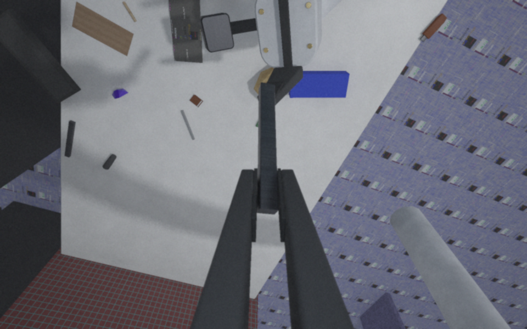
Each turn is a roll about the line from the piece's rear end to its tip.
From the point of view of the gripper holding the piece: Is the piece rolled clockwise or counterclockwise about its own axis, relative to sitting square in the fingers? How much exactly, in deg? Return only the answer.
Clockwise, 15 deg

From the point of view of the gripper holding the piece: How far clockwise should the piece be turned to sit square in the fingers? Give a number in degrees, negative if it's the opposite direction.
-15

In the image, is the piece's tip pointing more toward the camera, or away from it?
Away
